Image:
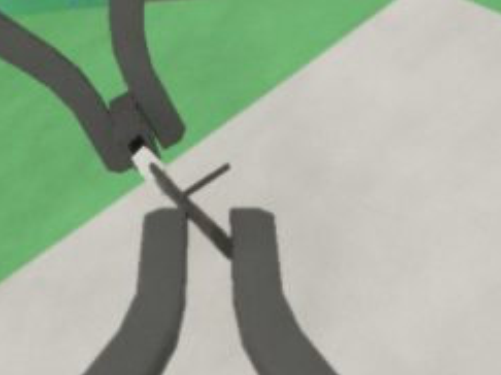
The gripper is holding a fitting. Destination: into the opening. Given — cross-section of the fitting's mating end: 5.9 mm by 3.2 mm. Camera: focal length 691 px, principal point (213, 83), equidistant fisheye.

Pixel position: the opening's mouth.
(139, 149)
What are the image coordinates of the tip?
(143, 161)
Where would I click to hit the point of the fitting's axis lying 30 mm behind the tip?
(200, 219)
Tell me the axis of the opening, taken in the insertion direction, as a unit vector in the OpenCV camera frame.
[-0.22, -0.31, 0.93]
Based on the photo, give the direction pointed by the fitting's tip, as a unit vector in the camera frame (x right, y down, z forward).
[-0.39, -0.21, 0.90]
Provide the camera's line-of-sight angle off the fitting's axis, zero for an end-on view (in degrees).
25°
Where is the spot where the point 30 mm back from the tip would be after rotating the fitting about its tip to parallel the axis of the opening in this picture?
(167, 239)
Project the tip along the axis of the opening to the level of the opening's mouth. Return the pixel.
(139, 150)
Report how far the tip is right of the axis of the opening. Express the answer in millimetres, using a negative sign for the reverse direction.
0.0
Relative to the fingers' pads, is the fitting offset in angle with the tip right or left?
left
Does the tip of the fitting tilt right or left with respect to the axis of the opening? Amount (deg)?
left, 11°
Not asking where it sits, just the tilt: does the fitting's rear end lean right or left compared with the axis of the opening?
right
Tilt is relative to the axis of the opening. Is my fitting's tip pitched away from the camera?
Yes.
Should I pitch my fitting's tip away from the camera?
No.
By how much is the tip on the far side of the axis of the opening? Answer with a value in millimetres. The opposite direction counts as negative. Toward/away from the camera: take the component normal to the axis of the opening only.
0.1
